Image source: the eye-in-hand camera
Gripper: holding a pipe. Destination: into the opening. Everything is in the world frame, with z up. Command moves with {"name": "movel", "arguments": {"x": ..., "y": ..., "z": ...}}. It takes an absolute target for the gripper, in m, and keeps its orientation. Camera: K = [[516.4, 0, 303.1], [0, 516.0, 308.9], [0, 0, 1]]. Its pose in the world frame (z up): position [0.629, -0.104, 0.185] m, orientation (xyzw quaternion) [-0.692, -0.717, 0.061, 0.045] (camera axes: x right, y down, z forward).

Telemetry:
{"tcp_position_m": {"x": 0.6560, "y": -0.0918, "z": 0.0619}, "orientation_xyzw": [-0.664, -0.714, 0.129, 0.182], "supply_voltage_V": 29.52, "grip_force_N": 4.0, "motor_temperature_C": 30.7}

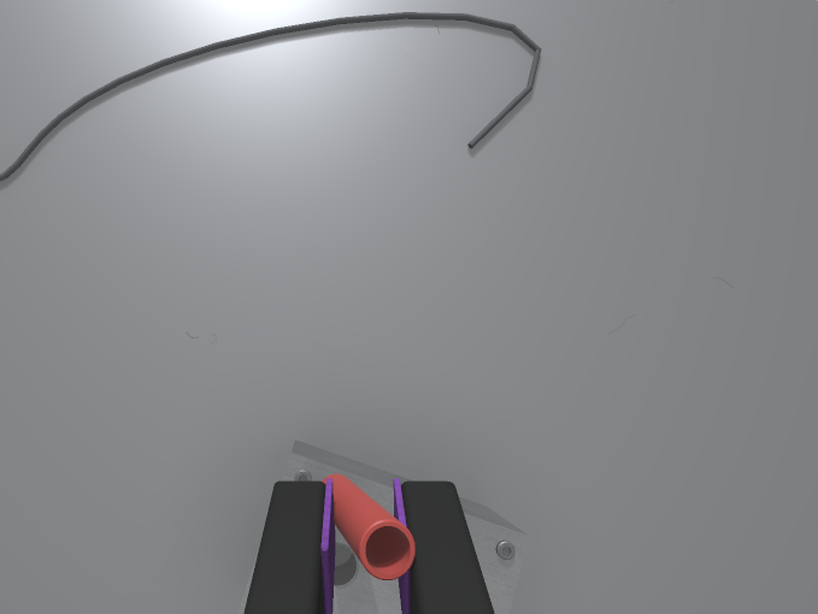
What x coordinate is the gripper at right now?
0.6560

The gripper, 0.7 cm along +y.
{"name": "movel", "arguments": {"x": 0.6560, "y": -0.0848, "z": 0.0619}}

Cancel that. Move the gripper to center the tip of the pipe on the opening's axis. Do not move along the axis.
{"name": "movel", "arguments": {"x": 0.6756, "y": -0.0907, "z": 0.0619}}
